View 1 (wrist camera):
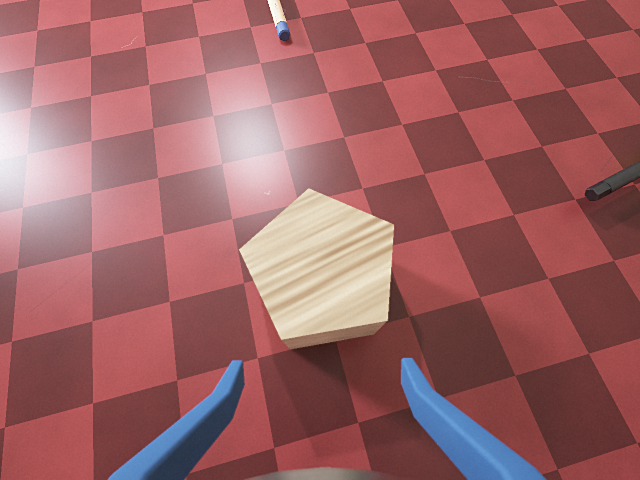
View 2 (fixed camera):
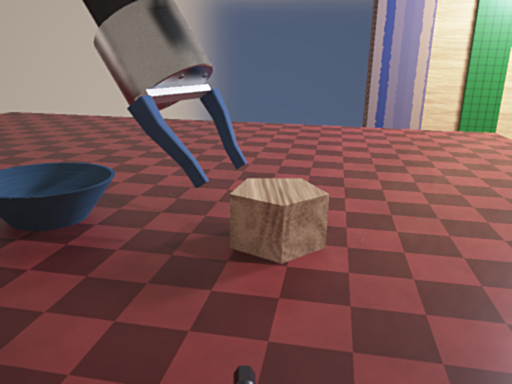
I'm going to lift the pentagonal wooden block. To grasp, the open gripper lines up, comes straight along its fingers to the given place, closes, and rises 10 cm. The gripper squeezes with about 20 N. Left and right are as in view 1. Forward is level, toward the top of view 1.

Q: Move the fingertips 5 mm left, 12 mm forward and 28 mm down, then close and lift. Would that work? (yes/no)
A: no

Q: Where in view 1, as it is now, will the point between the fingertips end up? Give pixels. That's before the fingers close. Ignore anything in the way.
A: [313, 348]

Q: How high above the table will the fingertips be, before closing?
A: 22 mm

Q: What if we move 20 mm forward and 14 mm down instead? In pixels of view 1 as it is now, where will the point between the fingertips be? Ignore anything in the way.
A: [322, 325]

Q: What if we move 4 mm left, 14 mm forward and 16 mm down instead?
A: [313, 341]

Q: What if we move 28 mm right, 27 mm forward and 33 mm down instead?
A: [377, 317]

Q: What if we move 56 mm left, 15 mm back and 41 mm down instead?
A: [207, 407]

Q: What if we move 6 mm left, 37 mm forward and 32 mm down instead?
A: [311, 297]
